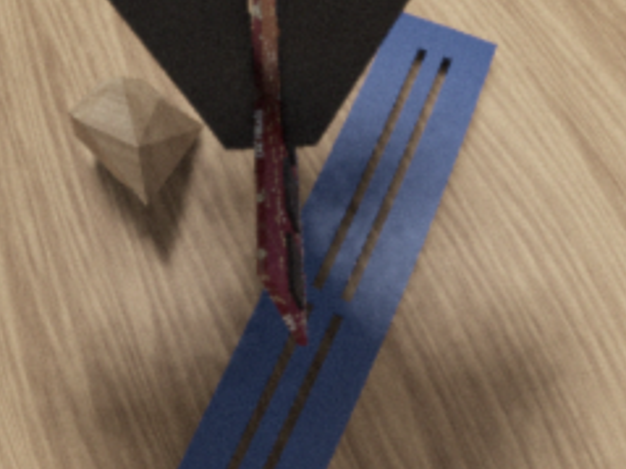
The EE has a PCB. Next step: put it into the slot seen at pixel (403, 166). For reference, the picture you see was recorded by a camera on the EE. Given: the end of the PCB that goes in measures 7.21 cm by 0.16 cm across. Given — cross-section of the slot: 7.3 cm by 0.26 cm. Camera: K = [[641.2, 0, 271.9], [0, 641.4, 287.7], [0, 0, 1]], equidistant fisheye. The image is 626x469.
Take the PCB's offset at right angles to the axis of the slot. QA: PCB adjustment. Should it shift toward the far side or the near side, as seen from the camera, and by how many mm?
Far side, 15.1 mm

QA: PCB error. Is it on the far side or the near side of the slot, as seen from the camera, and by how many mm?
Near side, 15.1 mm

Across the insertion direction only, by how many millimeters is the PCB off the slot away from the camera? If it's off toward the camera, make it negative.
-15.1 mm

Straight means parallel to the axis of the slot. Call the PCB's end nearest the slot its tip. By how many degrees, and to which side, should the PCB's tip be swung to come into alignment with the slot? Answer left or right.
6 degrees, left

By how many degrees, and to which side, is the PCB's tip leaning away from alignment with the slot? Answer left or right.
6 degrees, right

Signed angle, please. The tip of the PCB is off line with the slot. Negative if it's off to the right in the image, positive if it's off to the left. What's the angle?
-6°

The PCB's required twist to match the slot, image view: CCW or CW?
CW

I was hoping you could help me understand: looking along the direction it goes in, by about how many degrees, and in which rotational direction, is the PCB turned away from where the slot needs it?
27° counterclockwise

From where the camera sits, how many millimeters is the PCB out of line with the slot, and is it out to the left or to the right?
23.6 mm, to the left

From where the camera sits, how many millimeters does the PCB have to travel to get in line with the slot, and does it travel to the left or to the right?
23.6 mm, to the right

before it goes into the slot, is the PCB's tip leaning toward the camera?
yes

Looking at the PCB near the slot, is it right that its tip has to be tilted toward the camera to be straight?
No

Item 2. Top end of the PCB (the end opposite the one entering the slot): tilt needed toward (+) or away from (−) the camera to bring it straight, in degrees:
3°
